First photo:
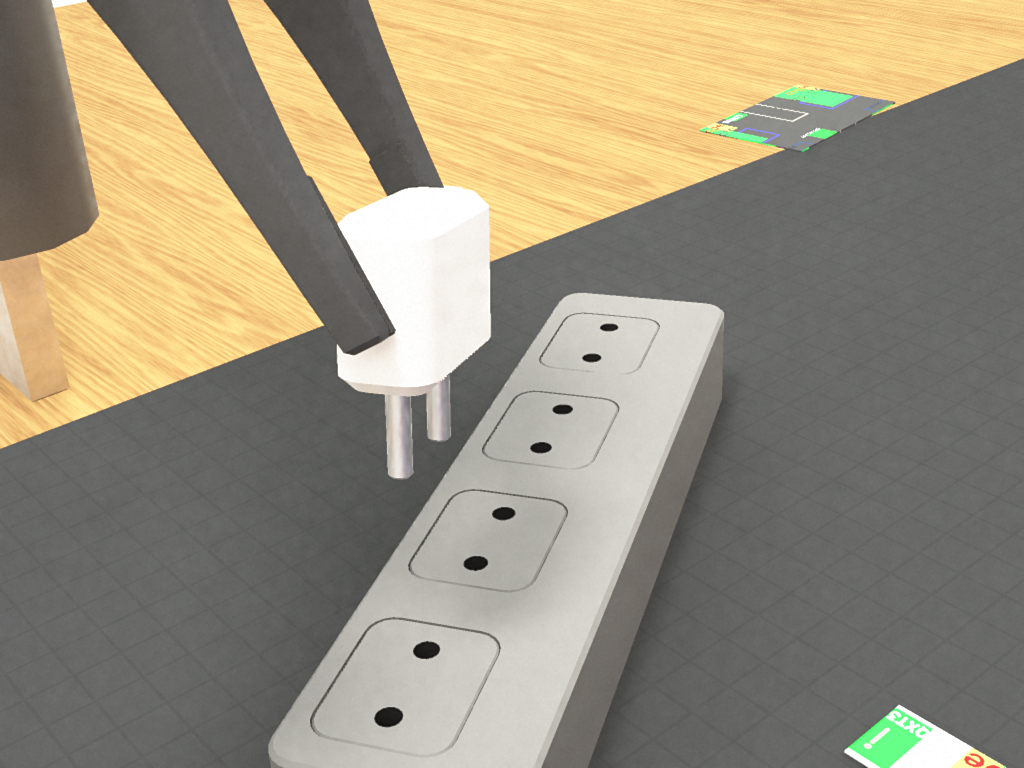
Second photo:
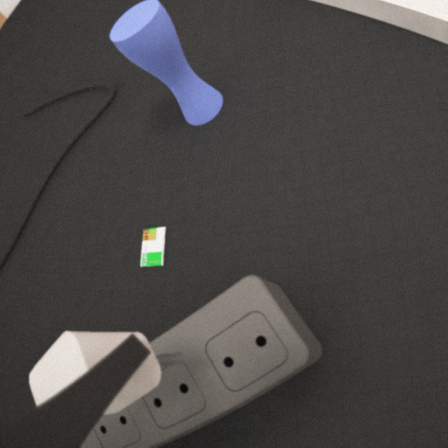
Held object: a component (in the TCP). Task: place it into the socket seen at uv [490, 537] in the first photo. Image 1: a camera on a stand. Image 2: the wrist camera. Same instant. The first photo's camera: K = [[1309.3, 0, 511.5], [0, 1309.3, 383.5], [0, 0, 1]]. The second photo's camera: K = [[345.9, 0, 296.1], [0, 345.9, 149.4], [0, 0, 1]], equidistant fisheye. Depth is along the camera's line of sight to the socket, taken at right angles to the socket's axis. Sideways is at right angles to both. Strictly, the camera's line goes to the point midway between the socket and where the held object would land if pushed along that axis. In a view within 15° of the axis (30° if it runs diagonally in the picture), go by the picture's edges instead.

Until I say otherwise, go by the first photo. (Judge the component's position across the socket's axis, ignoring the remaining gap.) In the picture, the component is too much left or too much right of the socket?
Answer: Too much left

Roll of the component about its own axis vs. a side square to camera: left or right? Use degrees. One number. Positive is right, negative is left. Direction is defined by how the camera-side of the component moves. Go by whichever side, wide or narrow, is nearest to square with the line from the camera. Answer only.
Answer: -22.1

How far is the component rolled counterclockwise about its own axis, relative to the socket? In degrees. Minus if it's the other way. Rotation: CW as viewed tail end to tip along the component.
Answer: +0.6

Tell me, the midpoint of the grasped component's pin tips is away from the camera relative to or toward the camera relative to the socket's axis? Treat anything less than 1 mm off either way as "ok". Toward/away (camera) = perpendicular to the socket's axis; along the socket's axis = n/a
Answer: toward

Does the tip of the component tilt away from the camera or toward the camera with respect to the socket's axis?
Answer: toward

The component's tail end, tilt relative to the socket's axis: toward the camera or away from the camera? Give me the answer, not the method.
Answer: away

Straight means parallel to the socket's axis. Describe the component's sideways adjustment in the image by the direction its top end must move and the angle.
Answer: Left, 3.5°

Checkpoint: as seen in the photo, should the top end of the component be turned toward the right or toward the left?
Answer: left
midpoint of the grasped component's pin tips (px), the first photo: (420, 456)
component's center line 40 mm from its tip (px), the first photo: (414, 239)
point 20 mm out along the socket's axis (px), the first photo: (484, 459)
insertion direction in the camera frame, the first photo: [0.05, 0.88, 0.48]
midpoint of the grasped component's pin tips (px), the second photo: (165, 369)
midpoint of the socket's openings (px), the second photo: (170, 395)
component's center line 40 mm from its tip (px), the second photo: (68, 379)
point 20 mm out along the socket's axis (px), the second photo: (144, 399)
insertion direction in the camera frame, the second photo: [0.27, 0.48, 0.83]
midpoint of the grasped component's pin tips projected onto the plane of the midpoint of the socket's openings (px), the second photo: (220, 364)
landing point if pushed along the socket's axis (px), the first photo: (439, 637)

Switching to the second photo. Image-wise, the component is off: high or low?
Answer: High
